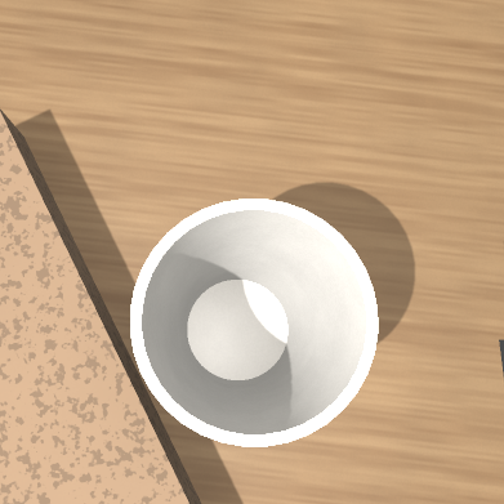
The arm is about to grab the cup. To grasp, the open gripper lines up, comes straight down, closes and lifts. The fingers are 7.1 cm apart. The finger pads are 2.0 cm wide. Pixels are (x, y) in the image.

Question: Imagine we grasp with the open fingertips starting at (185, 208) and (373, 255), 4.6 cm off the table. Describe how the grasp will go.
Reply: It slips out as the fingers close.
